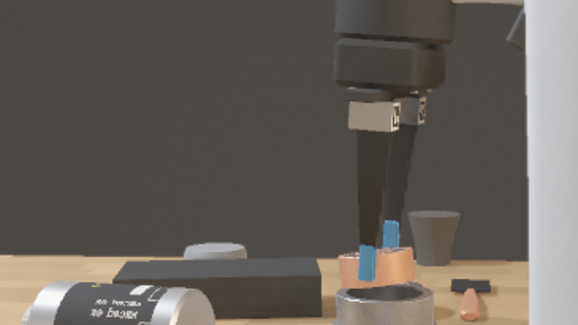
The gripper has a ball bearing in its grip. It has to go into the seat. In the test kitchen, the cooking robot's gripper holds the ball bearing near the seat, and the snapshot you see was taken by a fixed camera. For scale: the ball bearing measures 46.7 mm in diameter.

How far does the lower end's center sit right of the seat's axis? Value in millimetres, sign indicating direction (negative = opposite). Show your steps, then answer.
Lower end at (378, 282), seat at (385, 292)
Gap along the axis ≈ 6.0 mm
Pushed straight in, it lands at (378, 291)
Its miss has a component of 6.5 px left
Scale that way ≈ 1.6 px/mm
Offset = 6.5 / 1.6 = 4.1 mm
Answer: -4.1

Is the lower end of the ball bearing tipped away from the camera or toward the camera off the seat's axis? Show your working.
If it were straight, the ball bearing would be seen about 79° from end-on
It's seen about 84° from end-on
Its rear end leans 84 - 79 = 5° away from the camera, so its lower end points toward the camera
Answer: Toward

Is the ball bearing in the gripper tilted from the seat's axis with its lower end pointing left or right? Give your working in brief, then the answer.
Lower end at (378, 282)
10 mm back along its center line: (376, 266)
If it were straight, that would be at (378, 266)
The difference has a component of 1.9 px left
At about 1.6 px/mm, that's 1.9 / 1.6 = 1.2 mm
Its rear end leans asin(1.2 / 10) = 7° that way, so its lower end points right
Answer: Right
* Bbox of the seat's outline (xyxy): [347, 285, 422, 300]
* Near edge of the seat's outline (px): (385, 300)
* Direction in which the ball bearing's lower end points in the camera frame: [0.12, 0.99, 0.10]
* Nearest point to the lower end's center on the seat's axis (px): (385, 282)
